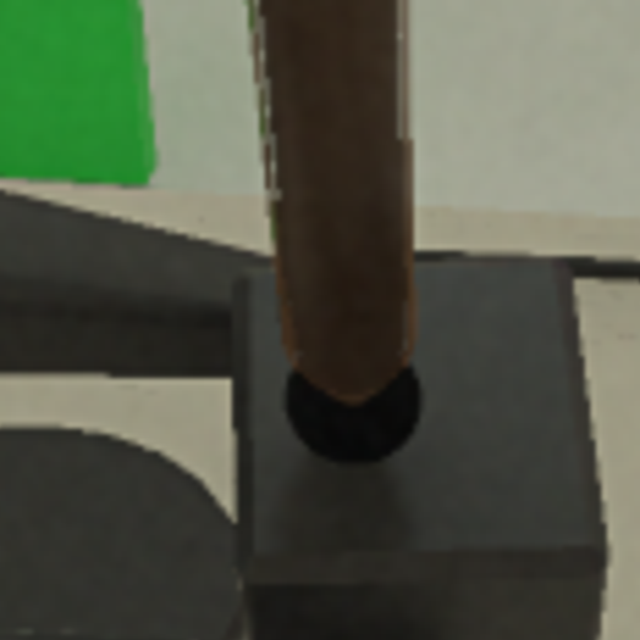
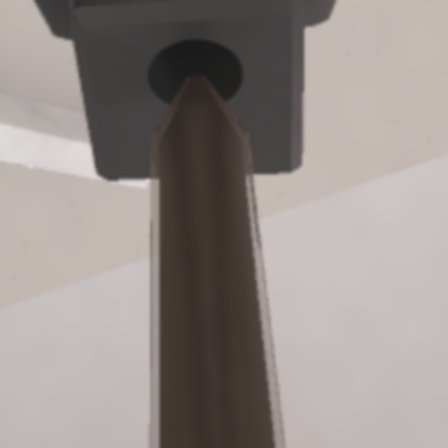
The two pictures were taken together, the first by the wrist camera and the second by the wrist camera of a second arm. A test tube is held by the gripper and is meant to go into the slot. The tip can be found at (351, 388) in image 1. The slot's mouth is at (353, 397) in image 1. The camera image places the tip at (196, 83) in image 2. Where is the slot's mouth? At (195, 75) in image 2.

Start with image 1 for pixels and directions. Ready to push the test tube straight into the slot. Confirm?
Yes. It's lined up and straight, so push it straight in.
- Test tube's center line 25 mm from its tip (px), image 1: (341, 216)
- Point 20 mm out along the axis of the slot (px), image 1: (344, 265)
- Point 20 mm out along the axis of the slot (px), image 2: (203, 219)
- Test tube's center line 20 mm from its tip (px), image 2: (204, 230)
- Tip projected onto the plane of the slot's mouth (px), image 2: (196, 75)
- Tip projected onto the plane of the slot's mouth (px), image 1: (352, 396)

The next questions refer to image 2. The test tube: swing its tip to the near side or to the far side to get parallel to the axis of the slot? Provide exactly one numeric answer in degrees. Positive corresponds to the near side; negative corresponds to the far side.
0
